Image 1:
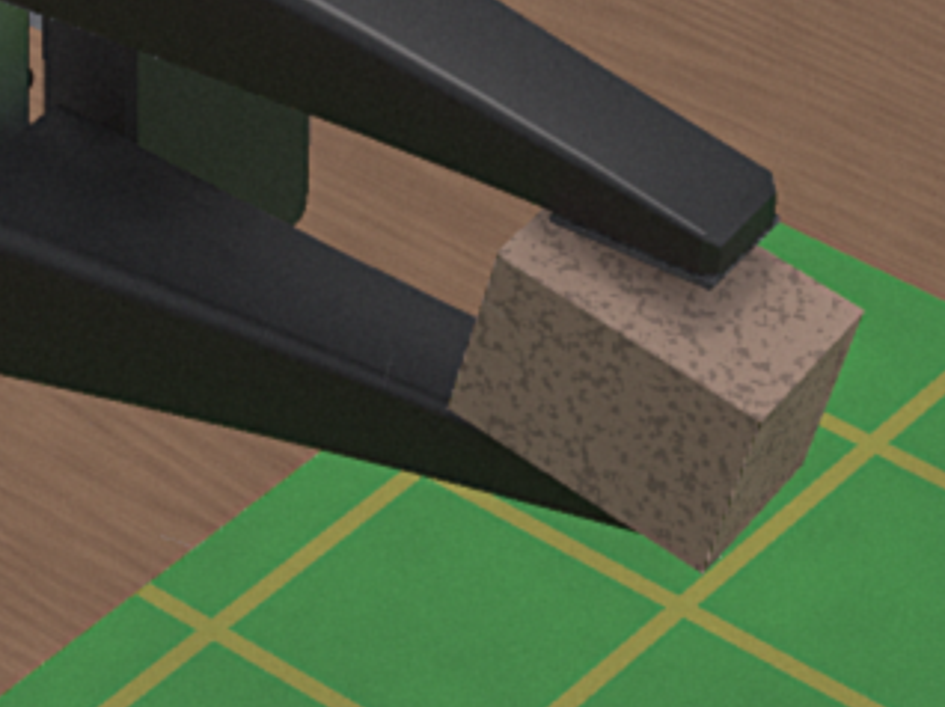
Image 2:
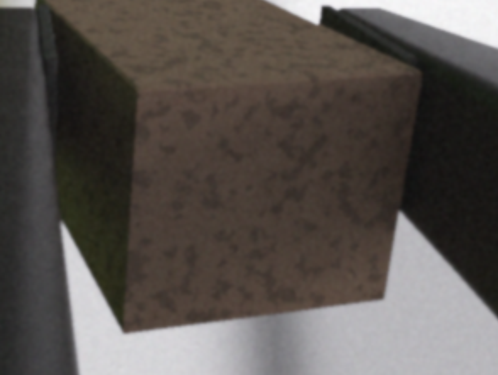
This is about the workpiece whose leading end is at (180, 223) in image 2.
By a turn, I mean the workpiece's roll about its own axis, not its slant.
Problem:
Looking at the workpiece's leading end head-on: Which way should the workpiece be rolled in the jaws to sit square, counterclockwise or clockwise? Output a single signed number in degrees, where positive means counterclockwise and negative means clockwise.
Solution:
12.5

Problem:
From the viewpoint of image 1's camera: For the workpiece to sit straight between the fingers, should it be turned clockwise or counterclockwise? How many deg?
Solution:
12.5 degrees counterclockwise

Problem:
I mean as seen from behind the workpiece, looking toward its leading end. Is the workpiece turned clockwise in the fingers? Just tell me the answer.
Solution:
No

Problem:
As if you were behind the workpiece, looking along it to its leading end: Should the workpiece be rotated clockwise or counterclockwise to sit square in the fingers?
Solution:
Clockwise
